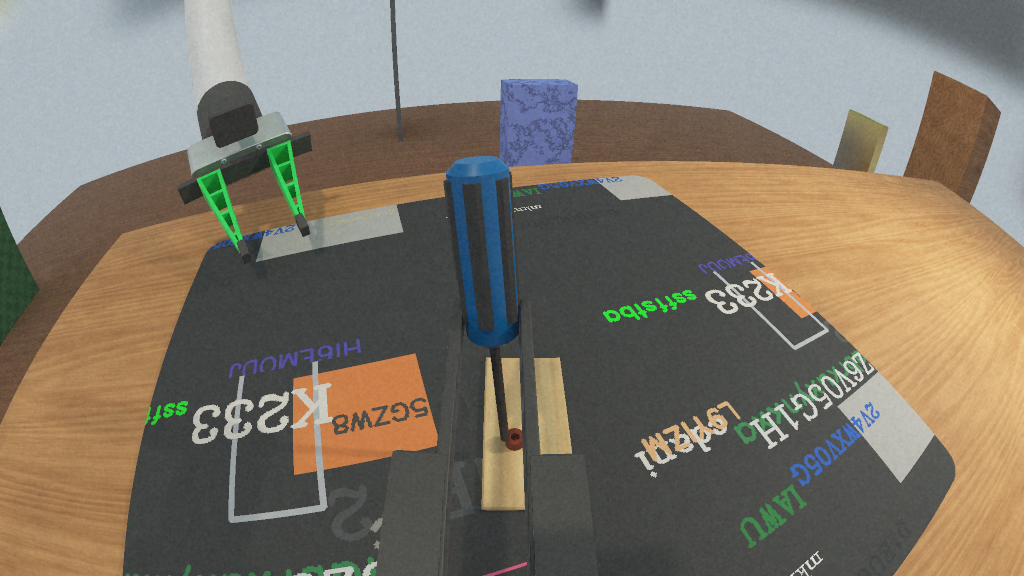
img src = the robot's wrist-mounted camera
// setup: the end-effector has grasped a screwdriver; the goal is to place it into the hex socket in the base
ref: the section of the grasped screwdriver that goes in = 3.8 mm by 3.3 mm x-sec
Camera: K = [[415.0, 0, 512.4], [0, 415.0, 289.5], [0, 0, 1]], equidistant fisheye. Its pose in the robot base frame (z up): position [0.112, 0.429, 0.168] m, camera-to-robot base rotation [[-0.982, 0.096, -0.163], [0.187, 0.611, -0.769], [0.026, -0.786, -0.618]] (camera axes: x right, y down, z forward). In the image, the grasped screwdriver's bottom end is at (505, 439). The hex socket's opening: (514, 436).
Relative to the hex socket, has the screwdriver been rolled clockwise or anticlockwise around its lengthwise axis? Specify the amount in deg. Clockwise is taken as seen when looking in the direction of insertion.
Hard to tell from this view: probably between 21° clockwise and 12° anticlockwise. I'd look again from closer, or from another side.
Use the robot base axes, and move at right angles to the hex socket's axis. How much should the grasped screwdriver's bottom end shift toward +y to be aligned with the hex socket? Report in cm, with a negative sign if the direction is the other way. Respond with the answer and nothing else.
-0.23
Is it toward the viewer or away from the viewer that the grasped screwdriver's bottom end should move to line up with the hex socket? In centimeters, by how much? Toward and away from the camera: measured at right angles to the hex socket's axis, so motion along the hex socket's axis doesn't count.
Away, 0.33 cm
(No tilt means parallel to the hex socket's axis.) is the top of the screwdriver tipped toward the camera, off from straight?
no
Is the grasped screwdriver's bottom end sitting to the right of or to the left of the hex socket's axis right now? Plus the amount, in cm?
Left, 0.42 cm
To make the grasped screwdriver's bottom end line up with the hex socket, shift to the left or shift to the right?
Right
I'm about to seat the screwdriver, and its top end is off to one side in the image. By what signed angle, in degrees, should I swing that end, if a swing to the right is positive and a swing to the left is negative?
5°
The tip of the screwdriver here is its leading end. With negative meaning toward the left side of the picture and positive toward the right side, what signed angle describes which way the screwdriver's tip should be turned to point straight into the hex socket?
-5°
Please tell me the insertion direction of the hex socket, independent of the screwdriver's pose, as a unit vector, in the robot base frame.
[0.00, 0.00, -1.00]
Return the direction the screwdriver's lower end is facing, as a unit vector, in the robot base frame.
[-0.05, 0.19, -0.98]
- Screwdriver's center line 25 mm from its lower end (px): (500, 397)
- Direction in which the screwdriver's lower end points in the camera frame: [0.06, 0.88, 0.47]
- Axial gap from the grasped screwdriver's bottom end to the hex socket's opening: 0.25 cm
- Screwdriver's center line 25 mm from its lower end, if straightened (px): (505, 406)
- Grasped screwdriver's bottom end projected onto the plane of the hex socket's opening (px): (505, 442)
